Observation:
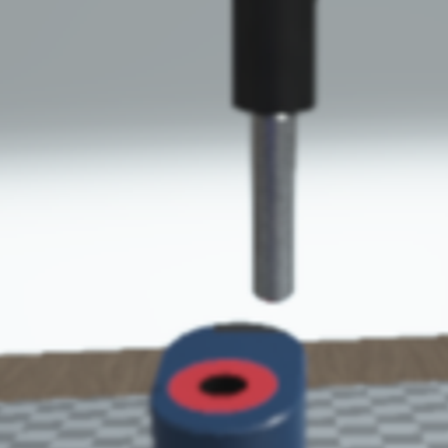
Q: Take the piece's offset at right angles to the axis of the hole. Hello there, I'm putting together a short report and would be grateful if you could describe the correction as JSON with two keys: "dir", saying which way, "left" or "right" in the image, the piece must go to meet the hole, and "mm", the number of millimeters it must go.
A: {"dir": "left", "mm": 4.8}
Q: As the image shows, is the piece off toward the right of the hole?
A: Yes
